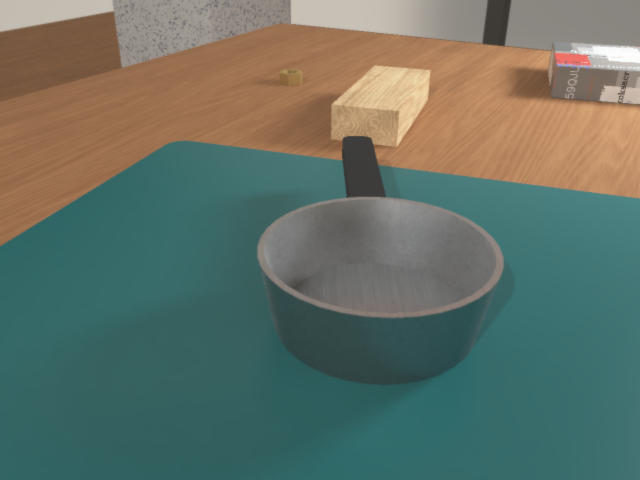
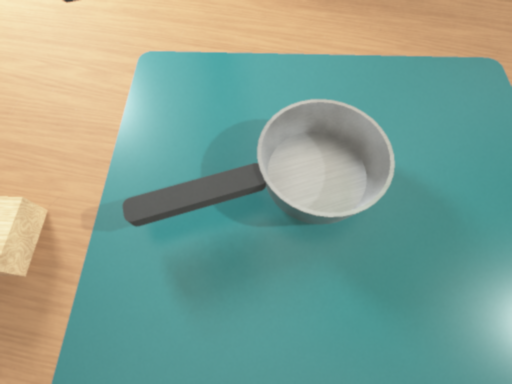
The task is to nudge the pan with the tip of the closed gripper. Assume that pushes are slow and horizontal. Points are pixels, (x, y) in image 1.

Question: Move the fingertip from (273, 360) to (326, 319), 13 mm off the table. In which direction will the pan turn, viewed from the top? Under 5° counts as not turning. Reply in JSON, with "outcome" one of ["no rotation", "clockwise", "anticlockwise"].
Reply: {"outcome": "no rotation"}
